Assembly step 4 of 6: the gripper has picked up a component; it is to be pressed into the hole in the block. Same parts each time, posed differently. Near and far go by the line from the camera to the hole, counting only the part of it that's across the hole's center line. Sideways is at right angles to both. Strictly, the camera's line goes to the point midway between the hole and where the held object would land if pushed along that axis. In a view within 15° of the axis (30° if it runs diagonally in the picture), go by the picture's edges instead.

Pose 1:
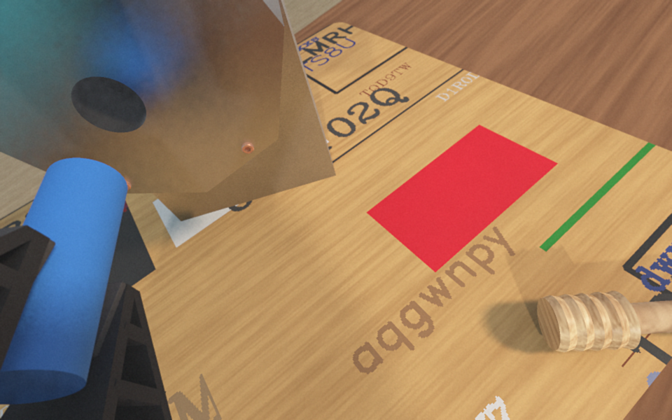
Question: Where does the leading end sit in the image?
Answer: [88, 183]
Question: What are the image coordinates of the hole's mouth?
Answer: [110, 106]

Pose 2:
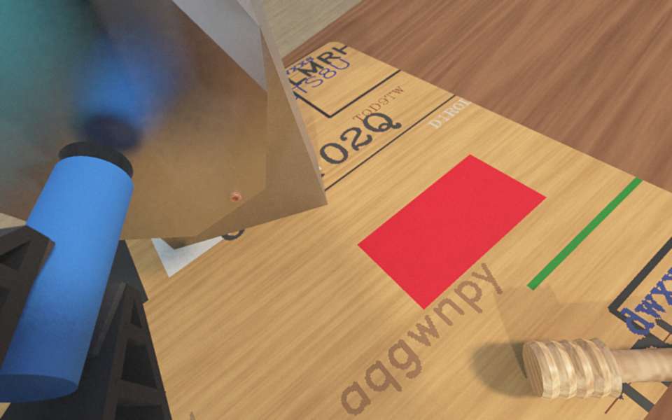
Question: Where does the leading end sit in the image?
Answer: [95, 181]
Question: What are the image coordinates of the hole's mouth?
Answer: [97, 166]

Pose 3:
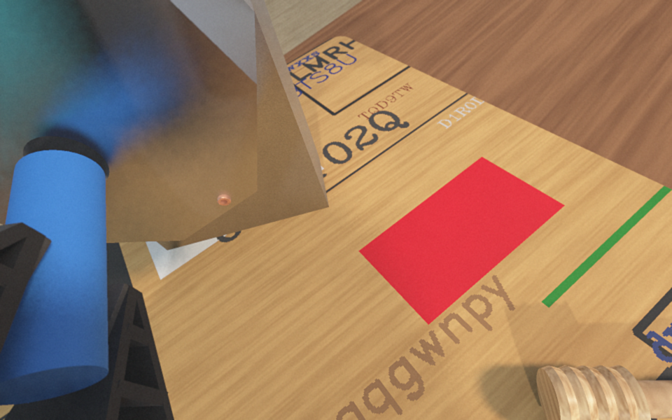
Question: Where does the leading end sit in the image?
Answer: [62, 175]
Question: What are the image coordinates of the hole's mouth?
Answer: [68, 164]

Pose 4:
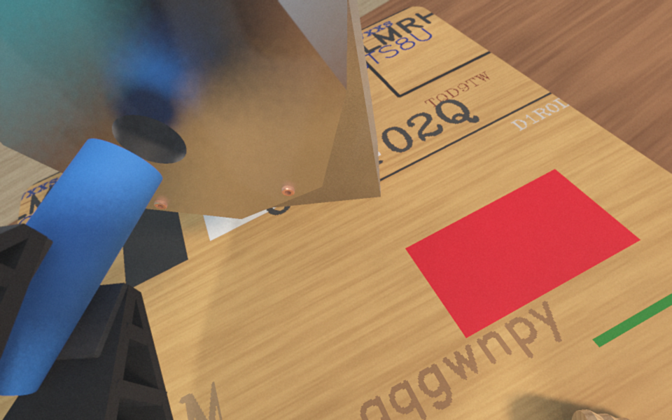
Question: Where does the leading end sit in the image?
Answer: [126, 162]
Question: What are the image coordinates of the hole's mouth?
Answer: [150, 141]

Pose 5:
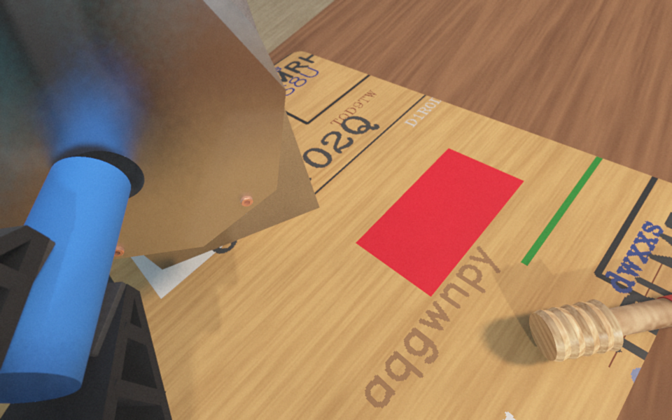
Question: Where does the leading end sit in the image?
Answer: [92, 182]
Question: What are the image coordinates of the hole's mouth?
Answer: [106, 177]

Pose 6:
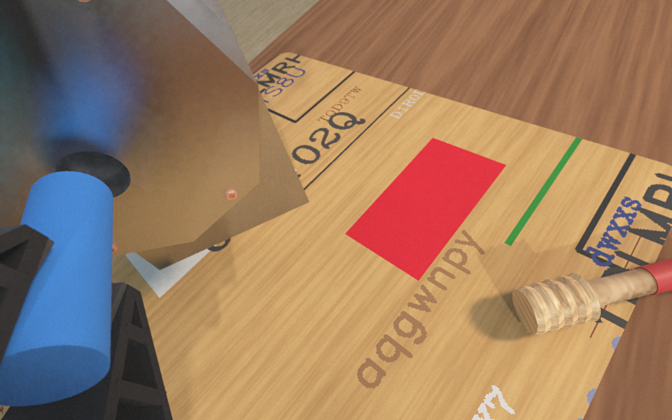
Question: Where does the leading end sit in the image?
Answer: [73, 199]
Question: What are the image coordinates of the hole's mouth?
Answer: [94, 177]

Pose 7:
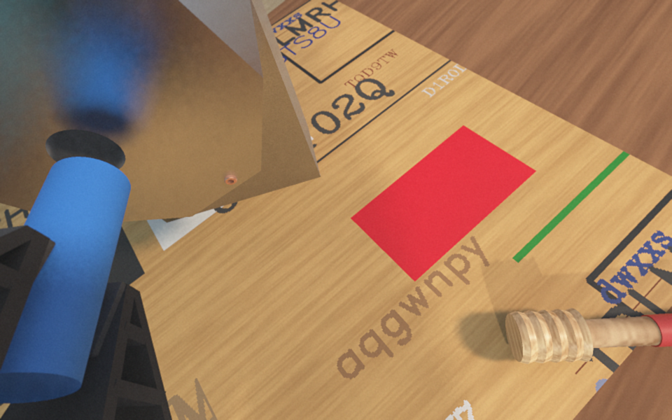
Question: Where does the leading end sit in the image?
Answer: [92, 182]
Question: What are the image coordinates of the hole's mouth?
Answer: [87, 153]

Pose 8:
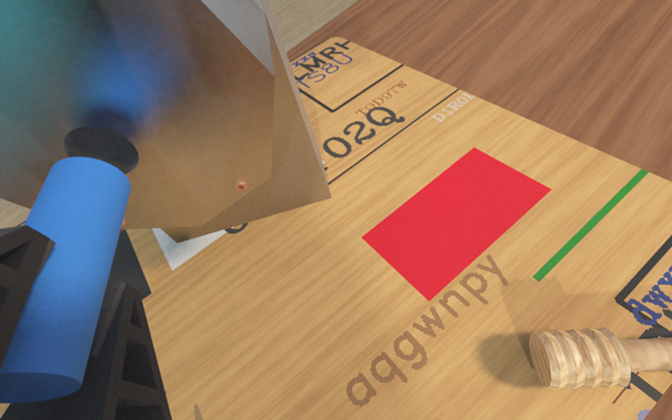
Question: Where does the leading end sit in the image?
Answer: [92, 182]
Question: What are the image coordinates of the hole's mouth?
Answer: [102, 152]
